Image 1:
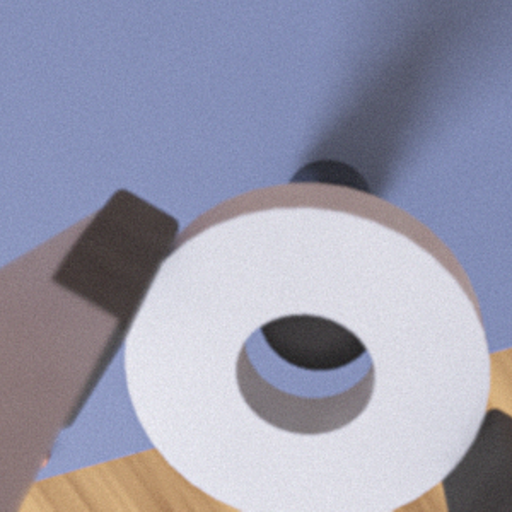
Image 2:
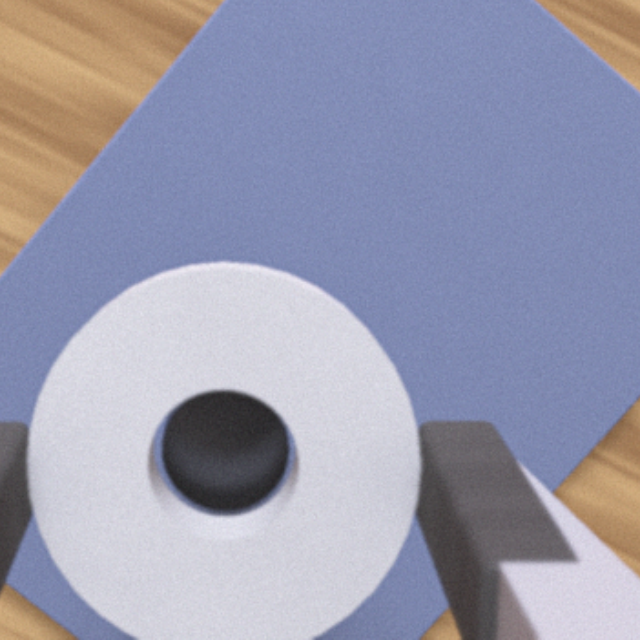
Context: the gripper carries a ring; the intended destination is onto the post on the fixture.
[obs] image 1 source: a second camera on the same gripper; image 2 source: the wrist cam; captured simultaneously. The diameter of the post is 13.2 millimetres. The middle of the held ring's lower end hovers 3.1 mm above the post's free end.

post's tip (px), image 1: [318, 316]
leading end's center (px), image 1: [310, 340]
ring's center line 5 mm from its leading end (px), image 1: [306, 367]
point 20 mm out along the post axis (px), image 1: [310, 416]
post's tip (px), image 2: [225, 449]
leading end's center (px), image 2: [224, 446]
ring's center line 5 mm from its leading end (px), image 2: [223, 460]
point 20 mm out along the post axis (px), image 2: [223, 537]
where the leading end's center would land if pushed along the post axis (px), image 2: [224, 435]
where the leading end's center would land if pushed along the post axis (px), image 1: [311, 327]
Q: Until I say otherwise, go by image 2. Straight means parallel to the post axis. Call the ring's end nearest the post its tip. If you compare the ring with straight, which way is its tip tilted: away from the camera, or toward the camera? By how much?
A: Away from the camera, 5.4 degrees
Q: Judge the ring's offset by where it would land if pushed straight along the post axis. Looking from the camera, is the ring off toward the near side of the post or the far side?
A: Near side
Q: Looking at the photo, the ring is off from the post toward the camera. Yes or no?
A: Yes
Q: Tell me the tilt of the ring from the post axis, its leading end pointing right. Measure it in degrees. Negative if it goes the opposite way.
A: 0.8
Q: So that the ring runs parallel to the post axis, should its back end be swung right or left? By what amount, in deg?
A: right, 0.8 degrees
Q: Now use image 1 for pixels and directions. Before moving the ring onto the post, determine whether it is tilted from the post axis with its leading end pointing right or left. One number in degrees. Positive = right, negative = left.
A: 1.9
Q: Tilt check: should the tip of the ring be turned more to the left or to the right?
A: left
